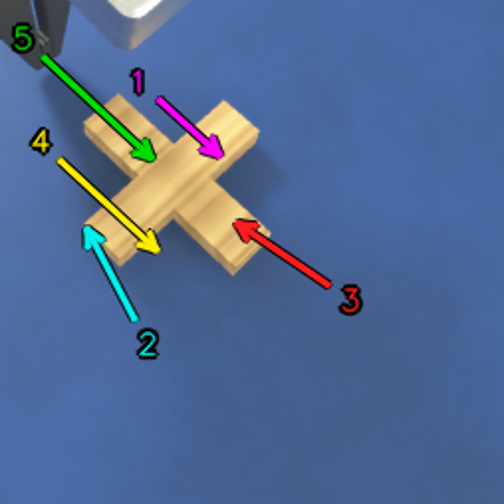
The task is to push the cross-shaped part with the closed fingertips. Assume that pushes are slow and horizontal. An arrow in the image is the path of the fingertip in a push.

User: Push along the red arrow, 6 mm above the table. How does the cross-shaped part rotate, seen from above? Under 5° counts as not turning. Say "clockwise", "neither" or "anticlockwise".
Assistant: neither
